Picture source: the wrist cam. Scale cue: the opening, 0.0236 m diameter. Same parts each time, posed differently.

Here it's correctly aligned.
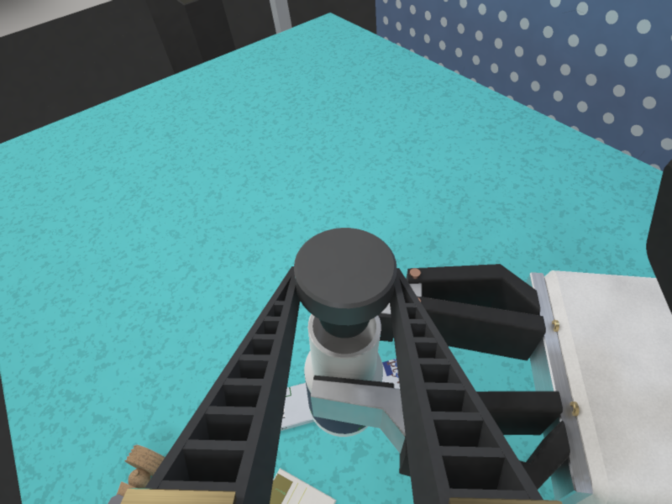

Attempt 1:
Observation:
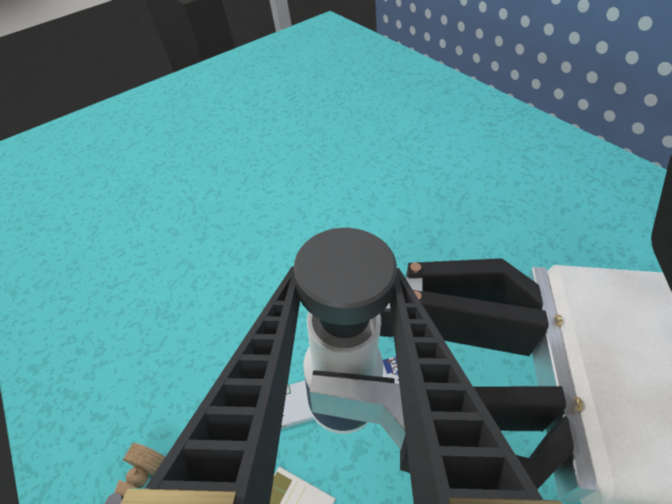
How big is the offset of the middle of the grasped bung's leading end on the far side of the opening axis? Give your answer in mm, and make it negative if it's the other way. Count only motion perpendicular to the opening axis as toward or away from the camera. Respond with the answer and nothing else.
-0.3
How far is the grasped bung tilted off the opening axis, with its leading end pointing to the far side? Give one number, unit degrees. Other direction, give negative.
0
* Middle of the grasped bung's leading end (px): [344, 316]
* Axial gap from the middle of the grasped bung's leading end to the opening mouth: 2.7 mm

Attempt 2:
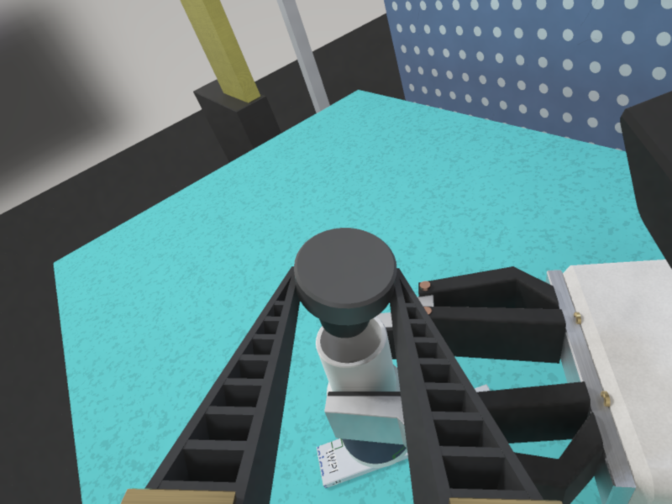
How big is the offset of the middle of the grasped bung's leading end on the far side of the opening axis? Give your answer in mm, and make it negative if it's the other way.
0.3
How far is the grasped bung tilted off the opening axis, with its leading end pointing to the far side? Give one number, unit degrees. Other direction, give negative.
12
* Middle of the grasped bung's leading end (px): [344, 315]
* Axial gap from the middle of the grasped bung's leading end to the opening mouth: 11.6 mm

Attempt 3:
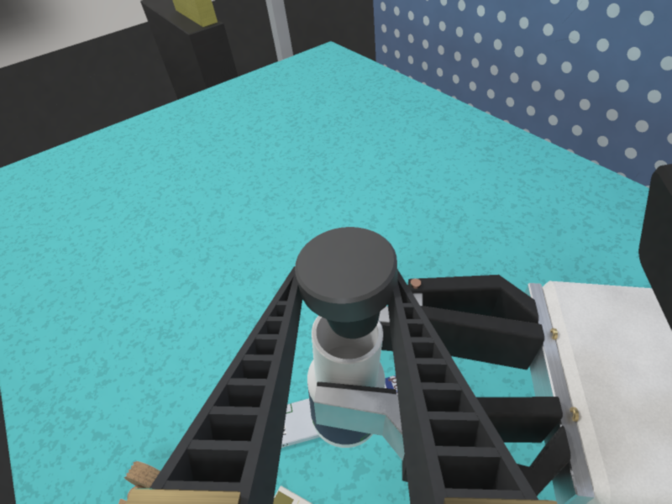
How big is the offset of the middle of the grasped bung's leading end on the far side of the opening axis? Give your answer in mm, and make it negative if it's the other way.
-1.4
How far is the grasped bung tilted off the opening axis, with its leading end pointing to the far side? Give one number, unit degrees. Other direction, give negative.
0
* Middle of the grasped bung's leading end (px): [353, 317]
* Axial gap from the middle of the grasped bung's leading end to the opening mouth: 11.5 mm

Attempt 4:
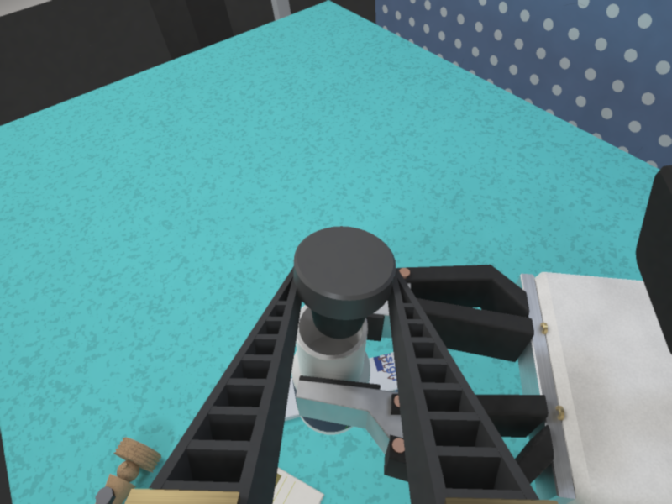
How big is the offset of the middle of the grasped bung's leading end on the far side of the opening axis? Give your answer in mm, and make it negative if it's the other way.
0.2
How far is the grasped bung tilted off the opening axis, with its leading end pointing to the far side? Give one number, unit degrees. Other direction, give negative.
-6
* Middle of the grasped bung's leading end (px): [338, 317]
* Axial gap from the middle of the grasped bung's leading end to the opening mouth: 5.6 mm

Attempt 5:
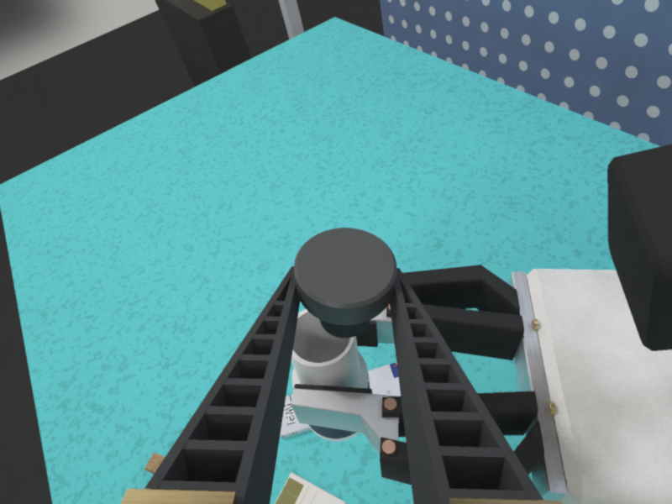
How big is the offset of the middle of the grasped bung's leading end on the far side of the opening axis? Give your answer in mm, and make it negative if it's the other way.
-1.8
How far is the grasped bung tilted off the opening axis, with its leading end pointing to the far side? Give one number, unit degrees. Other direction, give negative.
1
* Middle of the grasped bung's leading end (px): [344, 315]
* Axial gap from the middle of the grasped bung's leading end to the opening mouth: 12.2 mm
